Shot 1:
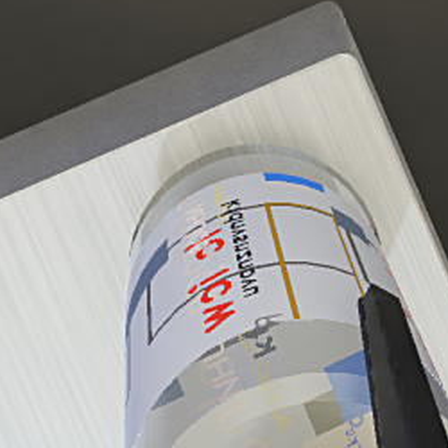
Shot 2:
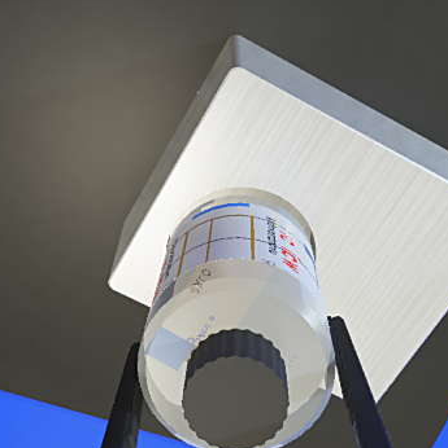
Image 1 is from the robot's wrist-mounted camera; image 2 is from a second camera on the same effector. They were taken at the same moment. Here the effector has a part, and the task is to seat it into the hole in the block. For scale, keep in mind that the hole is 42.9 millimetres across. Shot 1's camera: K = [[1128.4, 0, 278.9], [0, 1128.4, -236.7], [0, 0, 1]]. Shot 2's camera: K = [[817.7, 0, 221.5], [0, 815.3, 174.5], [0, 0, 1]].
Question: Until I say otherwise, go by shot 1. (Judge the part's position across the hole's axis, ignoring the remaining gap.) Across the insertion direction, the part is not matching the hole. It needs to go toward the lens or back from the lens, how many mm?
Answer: Back from the lens, 1 mm.
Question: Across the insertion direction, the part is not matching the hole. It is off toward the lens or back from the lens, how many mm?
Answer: Toward the lens, 1 mm.
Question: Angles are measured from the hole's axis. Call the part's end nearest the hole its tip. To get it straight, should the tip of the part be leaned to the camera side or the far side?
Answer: Lean it 3° to the far side.
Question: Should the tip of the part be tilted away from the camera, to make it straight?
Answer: Yes
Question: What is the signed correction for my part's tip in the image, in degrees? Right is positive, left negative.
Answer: 6°
